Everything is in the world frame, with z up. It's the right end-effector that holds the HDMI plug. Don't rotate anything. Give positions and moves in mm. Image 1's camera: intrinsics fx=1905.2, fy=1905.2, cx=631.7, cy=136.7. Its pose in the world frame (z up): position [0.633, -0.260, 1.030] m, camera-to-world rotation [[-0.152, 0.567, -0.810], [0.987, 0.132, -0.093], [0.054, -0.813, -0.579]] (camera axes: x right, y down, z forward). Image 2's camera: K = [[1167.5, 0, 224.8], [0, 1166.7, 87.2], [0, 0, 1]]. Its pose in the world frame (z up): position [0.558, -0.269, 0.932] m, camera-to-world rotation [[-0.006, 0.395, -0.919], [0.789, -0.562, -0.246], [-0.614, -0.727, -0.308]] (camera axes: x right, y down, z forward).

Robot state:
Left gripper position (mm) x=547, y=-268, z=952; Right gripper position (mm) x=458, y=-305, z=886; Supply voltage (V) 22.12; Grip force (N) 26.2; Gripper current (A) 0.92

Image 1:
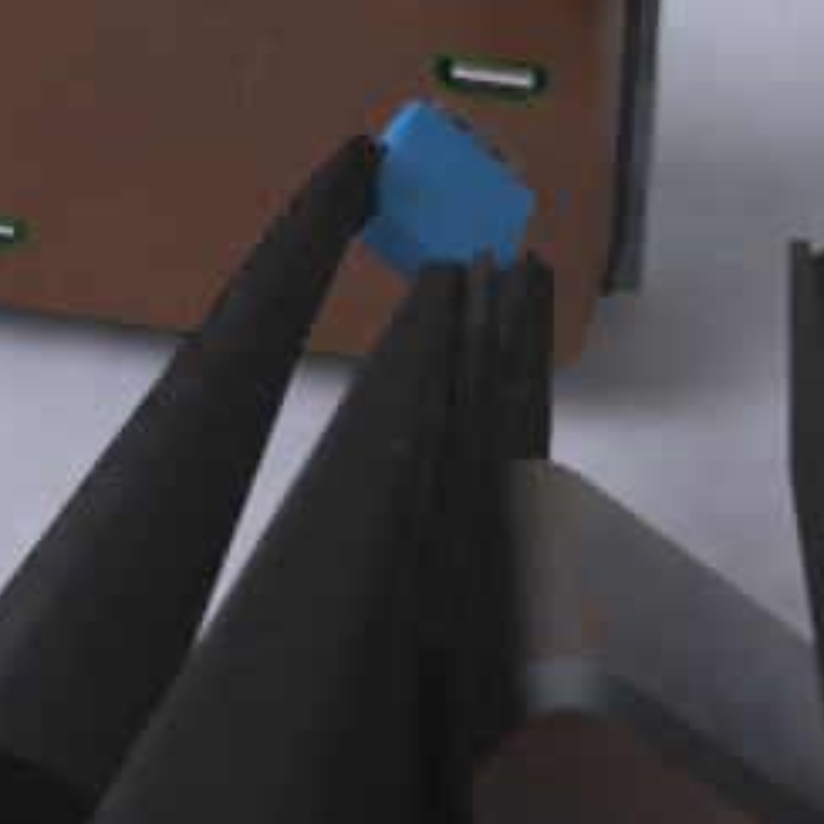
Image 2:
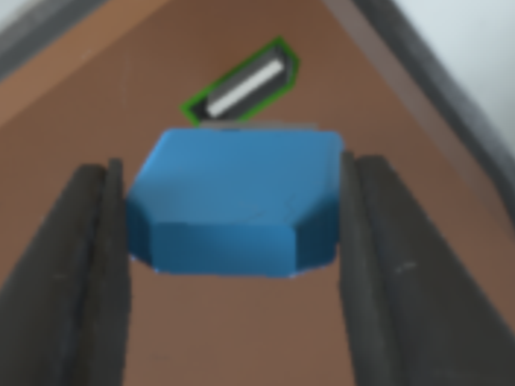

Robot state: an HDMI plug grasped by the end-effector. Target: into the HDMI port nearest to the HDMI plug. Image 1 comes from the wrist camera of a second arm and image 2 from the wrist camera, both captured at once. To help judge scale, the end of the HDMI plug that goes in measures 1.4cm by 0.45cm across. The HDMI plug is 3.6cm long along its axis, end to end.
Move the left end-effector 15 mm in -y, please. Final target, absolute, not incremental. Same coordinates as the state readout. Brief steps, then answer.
Now at x=547, y=-268, z=952
Move by x=0, y=-15, z=0
x: 547 + 0 = 547
y: -268 - 15 = -283
z: 952 + 0 = 952
Answer: x=547, y=-283, z=952
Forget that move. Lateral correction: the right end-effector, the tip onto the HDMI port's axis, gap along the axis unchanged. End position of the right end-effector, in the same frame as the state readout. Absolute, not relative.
x=458, y=-305, z=889
